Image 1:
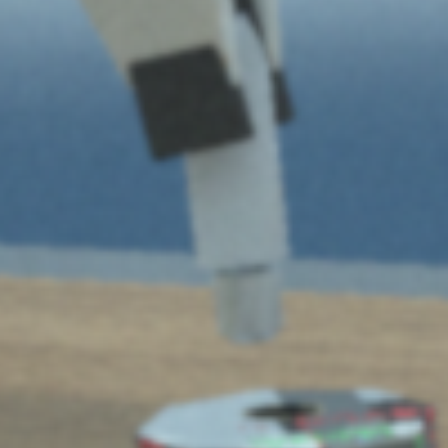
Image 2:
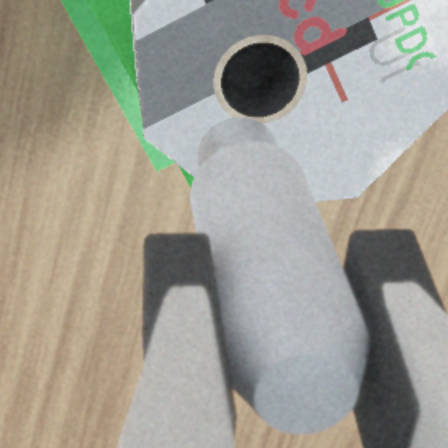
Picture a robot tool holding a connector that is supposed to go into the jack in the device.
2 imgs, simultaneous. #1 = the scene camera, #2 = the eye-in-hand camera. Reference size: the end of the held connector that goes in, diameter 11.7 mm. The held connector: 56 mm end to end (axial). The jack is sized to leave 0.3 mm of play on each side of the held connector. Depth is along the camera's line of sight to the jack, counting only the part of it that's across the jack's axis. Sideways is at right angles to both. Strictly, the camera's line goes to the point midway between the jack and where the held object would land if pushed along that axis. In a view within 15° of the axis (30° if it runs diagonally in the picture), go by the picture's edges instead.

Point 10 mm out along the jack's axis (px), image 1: [279, 355]
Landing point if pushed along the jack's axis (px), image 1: [256, 405]
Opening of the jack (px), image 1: [282, 411]
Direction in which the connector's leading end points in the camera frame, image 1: [0.07, 0.98, 0.21]
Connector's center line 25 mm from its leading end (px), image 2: [260, 235]

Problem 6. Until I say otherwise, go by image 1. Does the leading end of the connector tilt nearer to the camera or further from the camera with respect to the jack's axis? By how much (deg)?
Nearer, 1.1 deg
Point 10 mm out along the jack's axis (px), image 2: [270, 103]
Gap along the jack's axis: 12 mm
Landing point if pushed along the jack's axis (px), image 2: [225, 119]
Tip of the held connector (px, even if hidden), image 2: [235, 148]
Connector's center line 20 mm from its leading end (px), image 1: [239, 226]

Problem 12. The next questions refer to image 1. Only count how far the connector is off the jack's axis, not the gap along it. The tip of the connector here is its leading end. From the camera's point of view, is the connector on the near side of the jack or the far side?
The far side.

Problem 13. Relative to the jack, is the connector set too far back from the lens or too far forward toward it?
Too far back from the lens, 7 mm.

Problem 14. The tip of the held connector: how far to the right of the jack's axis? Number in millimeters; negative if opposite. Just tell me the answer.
-4
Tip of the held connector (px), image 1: [252, 339]
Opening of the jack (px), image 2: [260, 80]

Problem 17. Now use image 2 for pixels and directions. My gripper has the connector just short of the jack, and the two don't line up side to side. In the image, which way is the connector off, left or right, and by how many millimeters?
Left, 7 mm

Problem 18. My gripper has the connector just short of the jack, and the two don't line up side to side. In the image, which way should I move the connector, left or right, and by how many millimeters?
Right, 7 mm
